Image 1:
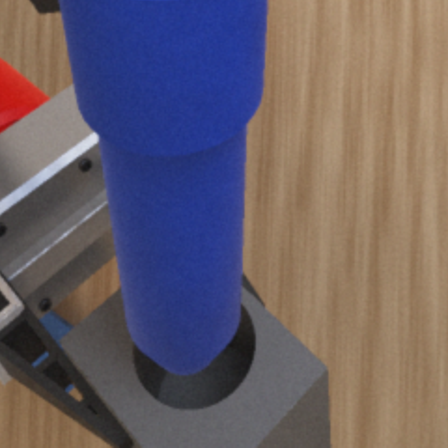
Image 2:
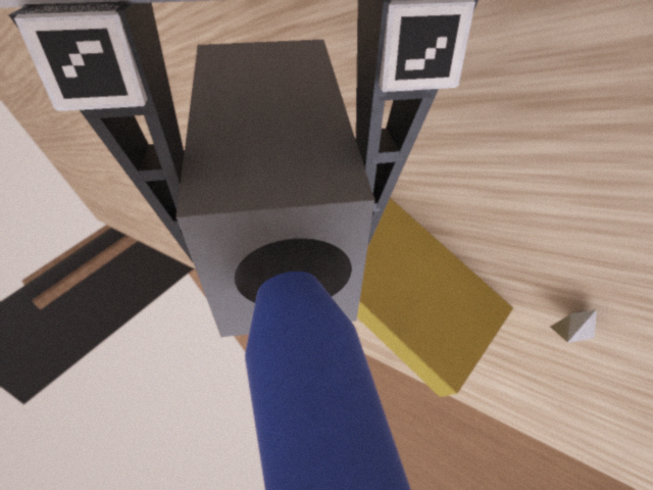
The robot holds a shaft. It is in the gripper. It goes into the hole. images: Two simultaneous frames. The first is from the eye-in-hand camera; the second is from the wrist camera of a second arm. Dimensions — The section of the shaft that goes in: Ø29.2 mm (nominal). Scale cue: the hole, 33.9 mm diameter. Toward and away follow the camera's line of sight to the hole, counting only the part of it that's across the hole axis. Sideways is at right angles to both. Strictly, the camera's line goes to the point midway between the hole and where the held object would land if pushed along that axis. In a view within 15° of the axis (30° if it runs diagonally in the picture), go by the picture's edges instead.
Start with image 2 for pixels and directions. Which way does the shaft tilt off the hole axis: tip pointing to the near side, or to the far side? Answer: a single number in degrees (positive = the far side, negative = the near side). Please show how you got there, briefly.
Tip at [288, 289]
30 mm back along its center line: [313, 394]
If it were straight, that would be at [298, 395]
The difference has a component of 1.7 px to the far side
At about 1.55 px/mm, that's 1.7 / 1.55 = 1.1 mm
Its back end leans asin(1.1 / 30) = 2° that way, so its tip points to the near side
Answer: -2
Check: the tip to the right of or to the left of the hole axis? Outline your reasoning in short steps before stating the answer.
Tip at [288, 289], hole at [294, 277]
Gap along the axis ≈ 4.3 mm
Pushed straight in, it lands at [286, 277]
Its miss has a component of 7.5 px left
Scale that way ≈ 3.49 px/mm
Offset = 7.5 / 3.49 = 2.1 mm
Answer: left
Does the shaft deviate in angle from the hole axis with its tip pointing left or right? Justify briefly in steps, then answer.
Tip at [288, 289]
30 mm back along its center line: [313, 394]
If it were straight, that would be at [298, 395]
The difference has a component of 15.1 px right
At about 4.24 px/mm, that's 15.1 / 4.24 = 3.6 mm
Its back end leans asin(3.6 / 30) = 7° that way, so its tip points left
Answer: left
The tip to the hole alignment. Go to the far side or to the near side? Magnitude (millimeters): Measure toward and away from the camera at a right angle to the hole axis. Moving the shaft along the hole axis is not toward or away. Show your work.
Image 2: tip at [288, 289], hole at [294, 277]
Image 1: tip at [185, 342], hole at [194, 343]
Let g be the gap along the axis, d the offset away from image 2's camera, and s the offset to the right in image 2
s ≈ -2.1 mm
In image 2 it looks 3.3 mm out along the axis: 0.81 g + 0.58 d + 0.01 s = 3.3
In image 1 it looks 1.1 mm out along the axis: 0.42 g - 0.82 d + 0.38 s = 1.1
Solving: g = 4.2 mm, d = -0.2 mm
Answer: far side, 0.2 mm
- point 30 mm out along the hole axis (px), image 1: [177, 291]
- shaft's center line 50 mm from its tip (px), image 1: [179, 233]
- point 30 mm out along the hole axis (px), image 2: [305, 377]
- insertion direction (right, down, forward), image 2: [-0.14, -0.76, 0.64]
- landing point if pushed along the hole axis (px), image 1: [187, 348]
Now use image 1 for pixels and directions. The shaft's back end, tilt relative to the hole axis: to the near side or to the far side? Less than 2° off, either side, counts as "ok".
ok
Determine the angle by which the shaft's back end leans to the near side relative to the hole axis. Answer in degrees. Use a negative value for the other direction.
-1
